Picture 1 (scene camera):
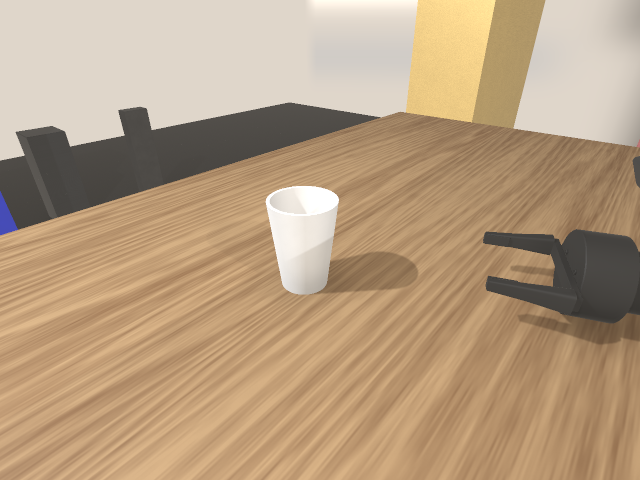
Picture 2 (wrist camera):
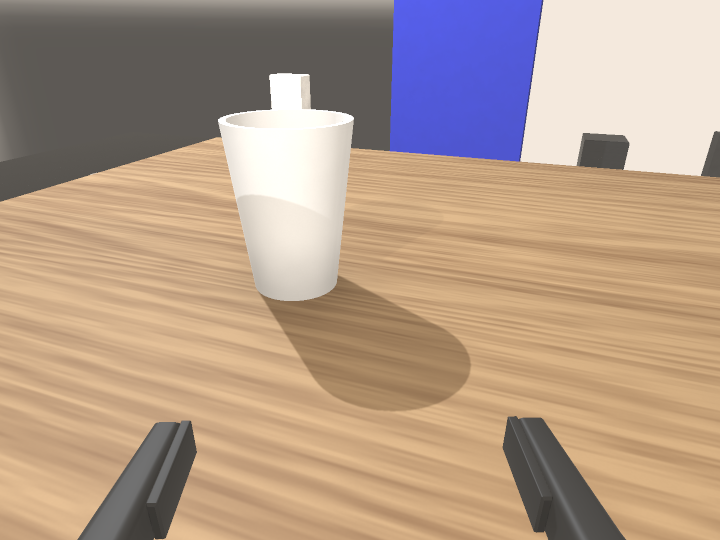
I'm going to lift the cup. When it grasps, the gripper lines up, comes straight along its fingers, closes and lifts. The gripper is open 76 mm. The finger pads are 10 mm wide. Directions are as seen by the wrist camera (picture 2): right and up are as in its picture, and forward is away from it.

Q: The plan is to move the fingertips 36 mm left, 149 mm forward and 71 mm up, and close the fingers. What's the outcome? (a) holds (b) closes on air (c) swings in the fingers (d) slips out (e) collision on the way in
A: a

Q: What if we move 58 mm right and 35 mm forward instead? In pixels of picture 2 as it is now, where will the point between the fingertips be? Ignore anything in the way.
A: (537, 396)

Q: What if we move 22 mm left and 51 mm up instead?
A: (262, 227)

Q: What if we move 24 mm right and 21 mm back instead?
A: (464, 466)

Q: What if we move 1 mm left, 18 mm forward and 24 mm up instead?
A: (347, 326)

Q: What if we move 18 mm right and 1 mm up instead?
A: (423, 429)

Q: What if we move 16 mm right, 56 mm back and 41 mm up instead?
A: (466, 259)

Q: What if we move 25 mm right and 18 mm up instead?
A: (452, 362)
